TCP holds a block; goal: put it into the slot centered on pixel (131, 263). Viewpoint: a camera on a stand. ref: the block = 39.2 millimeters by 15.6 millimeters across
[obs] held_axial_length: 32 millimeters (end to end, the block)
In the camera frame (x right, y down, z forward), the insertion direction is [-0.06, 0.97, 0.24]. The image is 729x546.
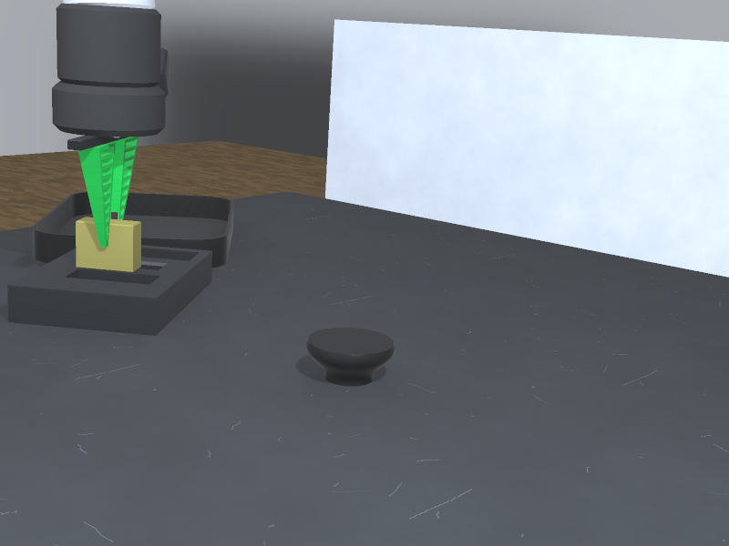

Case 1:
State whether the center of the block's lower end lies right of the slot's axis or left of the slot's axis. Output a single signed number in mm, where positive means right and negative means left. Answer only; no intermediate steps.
-15.1

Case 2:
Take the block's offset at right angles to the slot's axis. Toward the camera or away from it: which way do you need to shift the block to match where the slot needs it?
Away

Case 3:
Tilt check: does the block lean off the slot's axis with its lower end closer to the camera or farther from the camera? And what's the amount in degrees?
0°

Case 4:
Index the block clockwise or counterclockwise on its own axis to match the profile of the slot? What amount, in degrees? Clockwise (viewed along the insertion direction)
Counterclockwise, 1°

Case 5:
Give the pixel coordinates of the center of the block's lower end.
(108, 267)

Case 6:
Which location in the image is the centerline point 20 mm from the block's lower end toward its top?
(108, 238)

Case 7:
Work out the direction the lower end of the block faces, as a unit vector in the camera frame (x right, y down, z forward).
[-0.06, 0.97, 0.24]

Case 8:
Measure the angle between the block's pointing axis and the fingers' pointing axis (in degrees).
0°

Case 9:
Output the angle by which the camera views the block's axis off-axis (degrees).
76°

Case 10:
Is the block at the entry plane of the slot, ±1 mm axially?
Yes

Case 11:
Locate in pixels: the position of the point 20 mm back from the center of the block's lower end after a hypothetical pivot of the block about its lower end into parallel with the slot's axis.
(108, 238)

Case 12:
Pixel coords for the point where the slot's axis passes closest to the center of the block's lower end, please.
(131, 263)

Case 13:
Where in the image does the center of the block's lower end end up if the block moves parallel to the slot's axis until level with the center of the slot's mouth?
(108, 268)

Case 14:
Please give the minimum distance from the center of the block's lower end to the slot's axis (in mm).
19.0 mm
